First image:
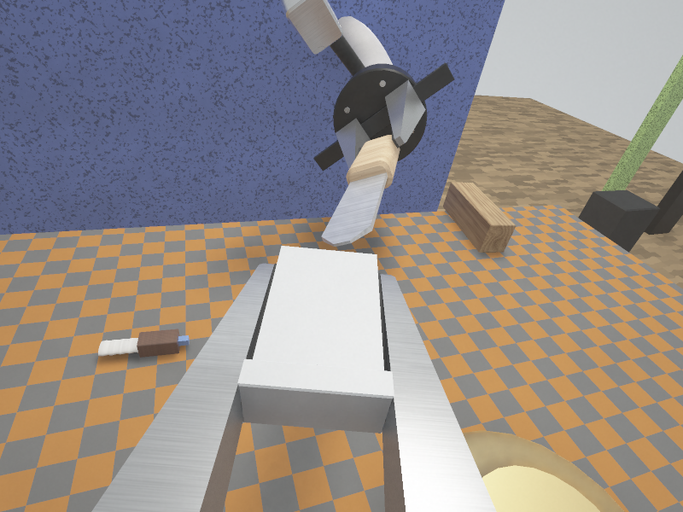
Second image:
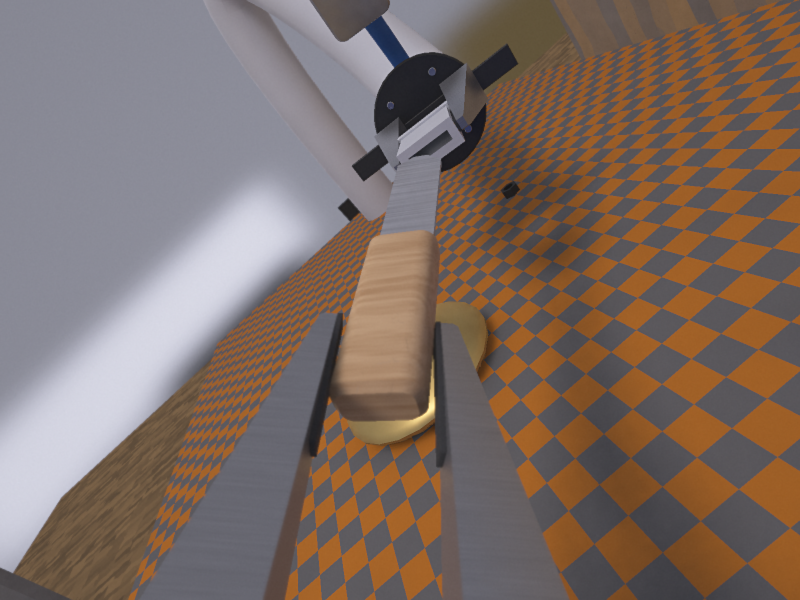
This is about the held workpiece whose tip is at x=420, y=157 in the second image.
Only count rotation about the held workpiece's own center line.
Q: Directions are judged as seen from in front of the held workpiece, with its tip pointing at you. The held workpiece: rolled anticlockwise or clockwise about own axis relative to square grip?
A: clockwise
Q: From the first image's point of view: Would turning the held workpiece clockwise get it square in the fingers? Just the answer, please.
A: no
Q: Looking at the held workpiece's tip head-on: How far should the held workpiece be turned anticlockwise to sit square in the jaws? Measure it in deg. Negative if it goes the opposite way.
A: +17.0
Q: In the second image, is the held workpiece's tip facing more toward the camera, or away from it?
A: away
